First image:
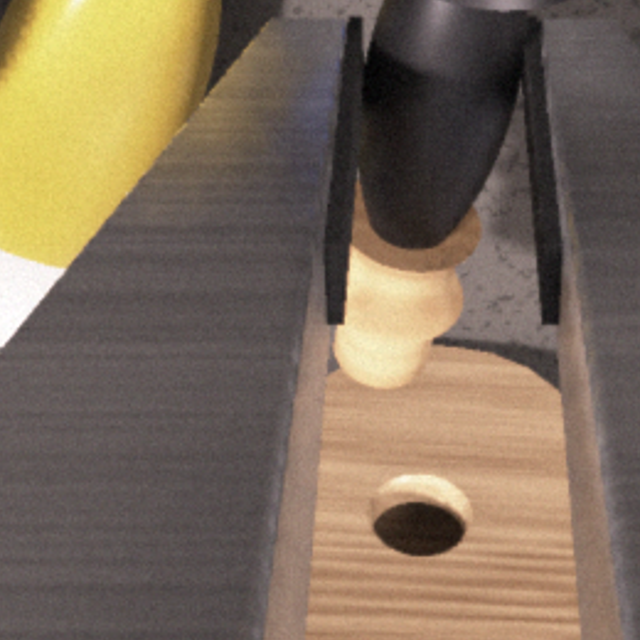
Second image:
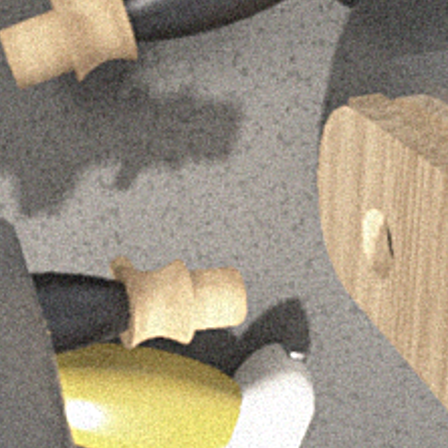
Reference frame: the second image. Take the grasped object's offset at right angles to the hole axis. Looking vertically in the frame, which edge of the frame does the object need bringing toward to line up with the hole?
The top edge
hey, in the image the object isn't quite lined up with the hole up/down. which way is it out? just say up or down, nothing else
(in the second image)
down
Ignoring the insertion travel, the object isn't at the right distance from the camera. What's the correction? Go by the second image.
Bring it closer to the camera.
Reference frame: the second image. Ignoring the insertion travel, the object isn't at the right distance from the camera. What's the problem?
It's too far from the camera.
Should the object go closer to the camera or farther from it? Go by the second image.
Closer
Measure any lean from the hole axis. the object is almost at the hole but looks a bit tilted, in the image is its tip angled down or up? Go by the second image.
its tip is angled down.
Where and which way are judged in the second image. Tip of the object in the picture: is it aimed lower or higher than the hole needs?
lower
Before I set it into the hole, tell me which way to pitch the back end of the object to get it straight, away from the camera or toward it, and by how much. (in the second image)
Away from the camera by 7°
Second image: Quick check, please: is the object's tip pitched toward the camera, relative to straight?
No
